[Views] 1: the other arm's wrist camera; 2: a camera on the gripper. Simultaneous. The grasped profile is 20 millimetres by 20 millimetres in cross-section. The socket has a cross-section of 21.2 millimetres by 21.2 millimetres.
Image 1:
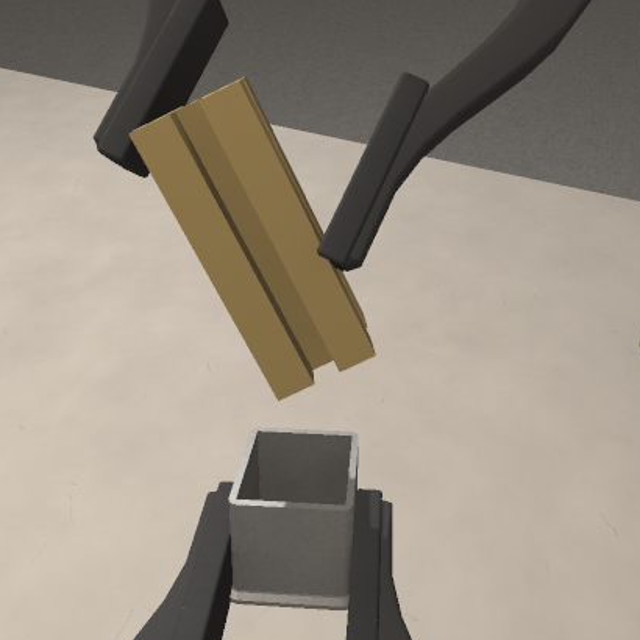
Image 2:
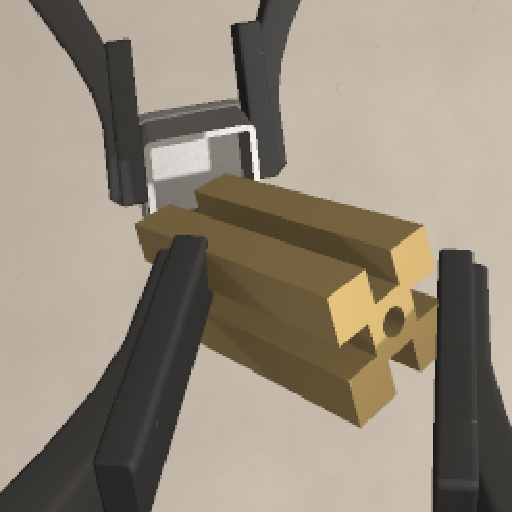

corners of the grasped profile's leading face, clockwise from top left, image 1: (279, 353), (363, 313), (376, 355), (278, 401)
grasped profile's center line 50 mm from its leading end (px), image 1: (205, 127)

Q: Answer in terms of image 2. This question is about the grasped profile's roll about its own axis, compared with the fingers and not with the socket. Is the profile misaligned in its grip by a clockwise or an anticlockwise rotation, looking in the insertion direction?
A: Anticlockwise

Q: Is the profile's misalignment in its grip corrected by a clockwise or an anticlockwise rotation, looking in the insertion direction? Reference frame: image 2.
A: Clockwise
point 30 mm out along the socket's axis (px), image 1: (296, 335)
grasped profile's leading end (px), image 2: (195, 245)

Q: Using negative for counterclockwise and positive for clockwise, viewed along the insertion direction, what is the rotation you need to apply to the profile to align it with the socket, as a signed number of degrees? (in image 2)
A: +10°

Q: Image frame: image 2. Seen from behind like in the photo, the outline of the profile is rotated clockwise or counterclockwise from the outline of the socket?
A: counterclockwise
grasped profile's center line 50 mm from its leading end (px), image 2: (371, 313)
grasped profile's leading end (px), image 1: (323, 354)
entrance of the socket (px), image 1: (298, 465)

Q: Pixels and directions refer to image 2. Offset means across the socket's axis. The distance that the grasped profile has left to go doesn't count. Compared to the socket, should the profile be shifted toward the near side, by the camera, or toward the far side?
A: Toward the near side, 2.2 mm.
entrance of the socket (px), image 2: (205, 187)
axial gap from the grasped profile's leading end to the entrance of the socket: 2.43 cm
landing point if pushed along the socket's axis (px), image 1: (323, 456)
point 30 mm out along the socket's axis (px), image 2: (223, 232)
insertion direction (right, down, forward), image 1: [-0.02, 0.95, 0.31]
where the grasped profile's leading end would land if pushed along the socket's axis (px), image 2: (184, 207)

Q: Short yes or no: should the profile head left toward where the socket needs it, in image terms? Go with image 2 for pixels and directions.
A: No
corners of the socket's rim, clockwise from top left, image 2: (150, 148), (249, 130), (258, 224), (160, 246)

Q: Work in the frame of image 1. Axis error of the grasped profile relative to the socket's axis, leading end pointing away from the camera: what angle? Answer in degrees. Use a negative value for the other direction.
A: -3

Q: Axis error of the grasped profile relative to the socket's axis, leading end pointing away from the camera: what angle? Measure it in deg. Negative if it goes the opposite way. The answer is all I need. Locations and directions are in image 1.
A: -3
